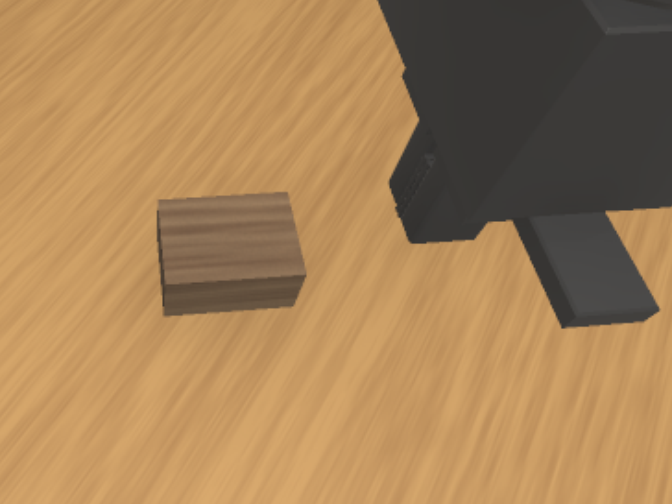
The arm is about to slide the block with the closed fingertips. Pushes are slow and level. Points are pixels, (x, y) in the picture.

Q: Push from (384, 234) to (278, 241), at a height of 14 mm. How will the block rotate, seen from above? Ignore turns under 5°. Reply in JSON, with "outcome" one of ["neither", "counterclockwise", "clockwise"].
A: {"outcome": "neither"}
